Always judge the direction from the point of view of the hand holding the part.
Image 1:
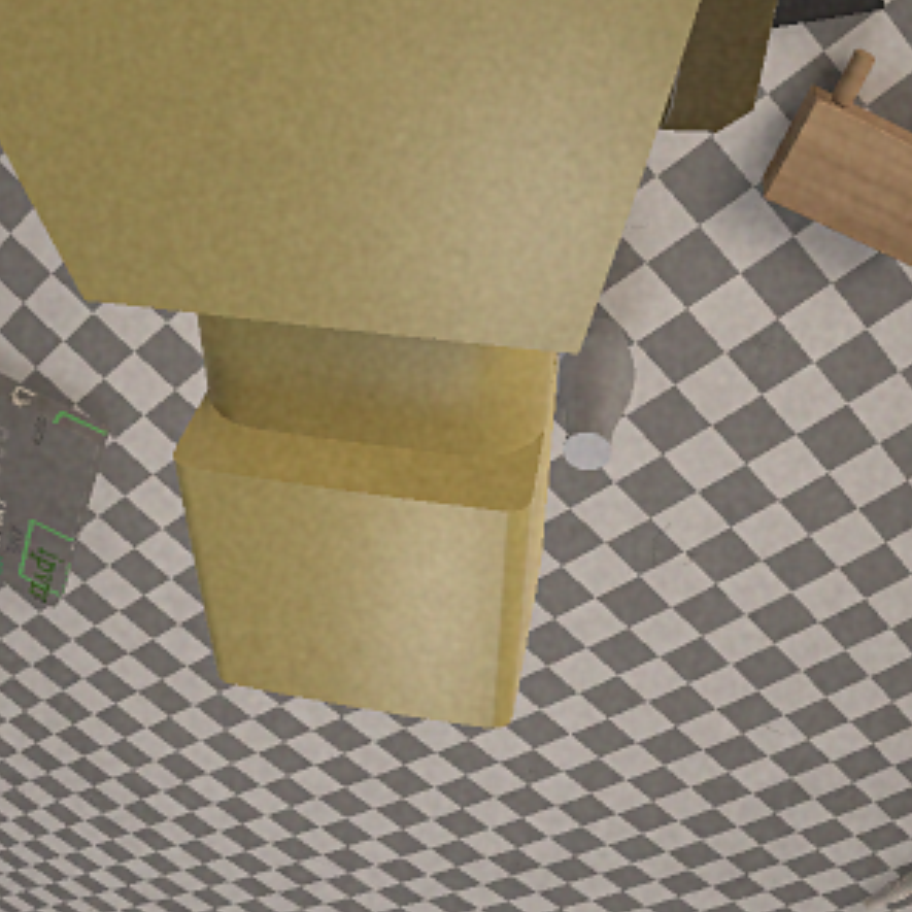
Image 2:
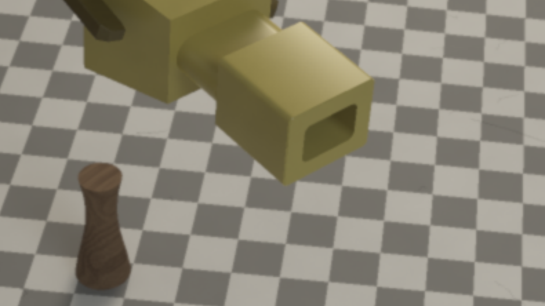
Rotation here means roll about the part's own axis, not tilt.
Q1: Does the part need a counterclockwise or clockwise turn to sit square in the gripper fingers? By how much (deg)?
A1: 14 degrees counterclockwise
